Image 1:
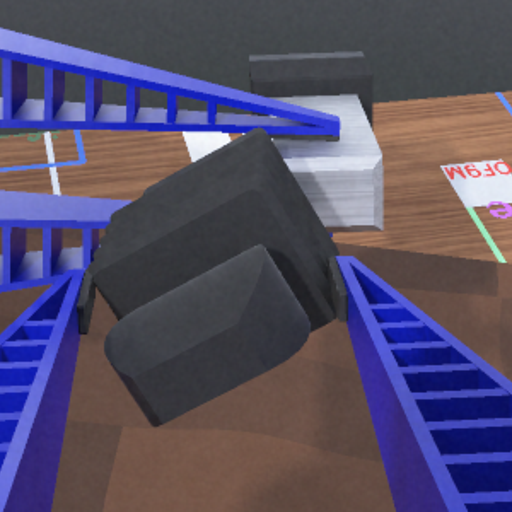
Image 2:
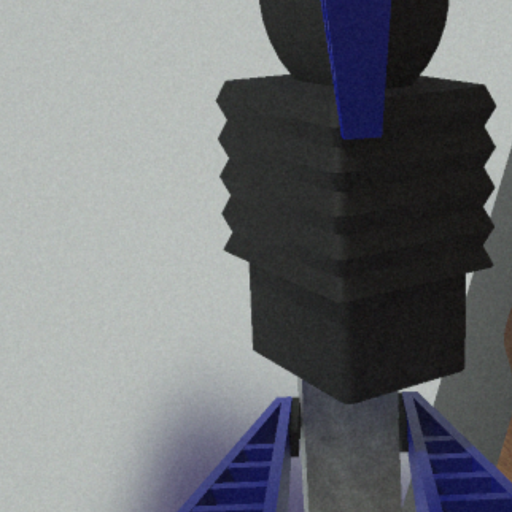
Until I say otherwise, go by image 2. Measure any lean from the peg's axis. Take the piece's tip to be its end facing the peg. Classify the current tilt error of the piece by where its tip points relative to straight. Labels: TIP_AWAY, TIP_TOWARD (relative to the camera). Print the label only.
TIP_AWAY
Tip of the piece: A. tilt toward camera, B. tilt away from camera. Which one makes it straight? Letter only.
A
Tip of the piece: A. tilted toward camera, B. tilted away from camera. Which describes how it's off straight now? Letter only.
B
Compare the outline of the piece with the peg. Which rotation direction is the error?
Counterclockwise
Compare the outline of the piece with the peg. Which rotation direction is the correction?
Clockwise
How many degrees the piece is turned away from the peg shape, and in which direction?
29° counterclockwise
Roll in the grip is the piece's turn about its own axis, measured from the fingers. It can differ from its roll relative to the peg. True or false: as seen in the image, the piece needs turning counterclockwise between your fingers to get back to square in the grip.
False
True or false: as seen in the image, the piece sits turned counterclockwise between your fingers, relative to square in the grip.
True
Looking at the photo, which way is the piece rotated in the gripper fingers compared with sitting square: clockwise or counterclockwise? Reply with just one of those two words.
counterclockwise
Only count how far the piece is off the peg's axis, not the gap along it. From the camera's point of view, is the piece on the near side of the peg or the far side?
The near side.
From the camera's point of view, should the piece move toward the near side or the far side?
Toward the far side.
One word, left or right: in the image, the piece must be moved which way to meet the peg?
left
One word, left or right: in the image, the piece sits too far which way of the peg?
right
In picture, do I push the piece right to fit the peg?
No
